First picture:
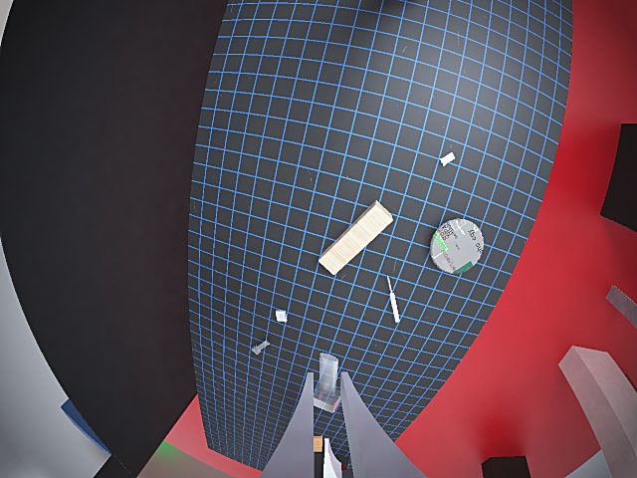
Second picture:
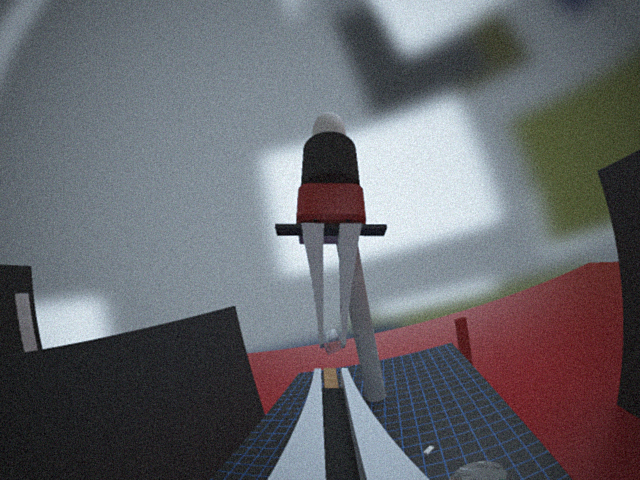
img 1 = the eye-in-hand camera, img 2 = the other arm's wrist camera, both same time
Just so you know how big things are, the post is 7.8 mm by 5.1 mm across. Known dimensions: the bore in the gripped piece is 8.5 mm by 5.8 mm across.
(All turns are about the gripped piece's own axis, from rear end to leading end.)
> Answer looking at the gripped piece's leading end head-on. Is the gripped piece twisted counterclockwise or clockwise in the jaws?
counterclockwise

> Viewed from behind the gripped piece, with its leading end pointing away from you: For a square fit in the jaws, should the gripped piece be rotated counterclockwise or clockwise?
counterclockwise

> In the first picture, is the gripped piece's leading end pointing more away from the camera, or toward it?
away

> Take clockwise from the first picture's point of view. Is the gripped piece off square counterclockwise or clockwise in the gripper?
clockwise
